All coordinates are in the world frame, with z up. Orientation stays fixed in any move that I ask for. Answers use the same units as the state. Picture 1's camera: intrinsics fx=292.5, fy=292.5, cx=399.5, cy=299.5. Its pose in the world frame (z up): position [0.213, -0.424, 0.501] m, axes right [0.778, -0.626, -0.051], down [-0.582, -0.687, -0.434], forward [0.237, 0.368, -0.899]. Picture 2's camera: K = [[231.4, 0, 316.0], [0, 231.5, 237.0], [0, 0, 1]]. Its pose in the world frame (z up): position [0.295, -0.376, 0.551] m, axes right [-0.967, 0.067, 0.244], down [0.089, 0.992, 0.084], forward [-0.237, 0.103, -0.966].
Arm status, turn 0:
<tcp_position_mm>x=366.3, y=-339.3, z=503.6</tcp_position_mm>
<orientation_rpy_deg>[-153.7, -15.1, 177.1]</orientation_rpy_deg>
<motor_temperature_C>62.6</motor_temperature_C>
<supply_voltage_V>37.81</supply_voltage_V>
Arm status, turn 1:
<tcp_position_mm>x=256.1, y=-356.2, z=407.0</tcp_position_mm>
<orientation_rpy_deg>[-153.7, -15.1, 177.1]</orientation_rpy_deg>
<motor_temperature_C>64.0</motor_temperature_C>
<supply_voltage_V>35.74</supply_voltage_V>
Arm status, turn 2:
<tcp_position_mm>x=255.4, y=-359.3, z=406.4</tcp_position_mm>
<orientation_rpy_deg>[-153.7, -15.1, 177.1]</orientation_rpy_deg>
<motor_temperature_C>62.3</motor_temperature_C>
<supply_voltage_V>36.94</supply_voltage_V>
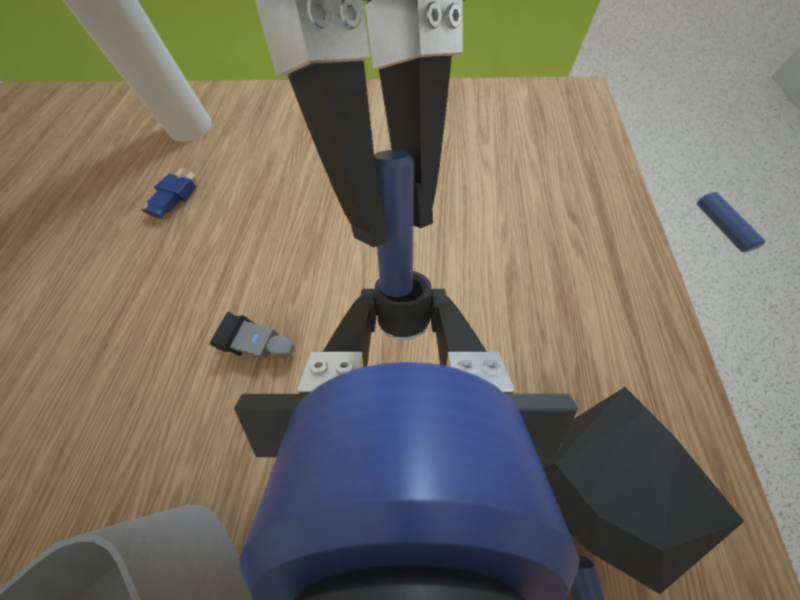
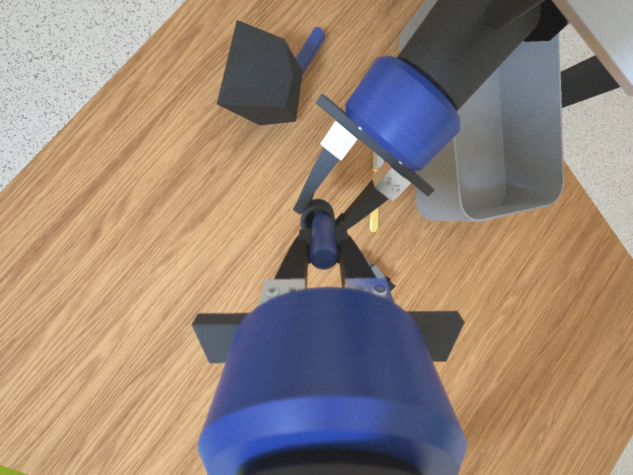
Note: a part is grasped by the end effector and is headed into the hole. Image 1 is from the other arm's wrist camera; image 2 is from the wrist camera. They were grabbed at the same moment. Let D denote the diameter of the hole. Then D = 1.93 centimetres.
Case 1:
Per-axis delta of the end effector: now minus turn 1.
x=-0.7, y=-3.1, z=-0.6
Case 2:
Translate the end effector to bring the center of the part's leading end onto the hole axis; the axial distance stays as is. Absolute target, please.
x=258.9, y=-359.6, z=405.5
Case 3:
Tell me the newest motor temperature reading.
62.3 C
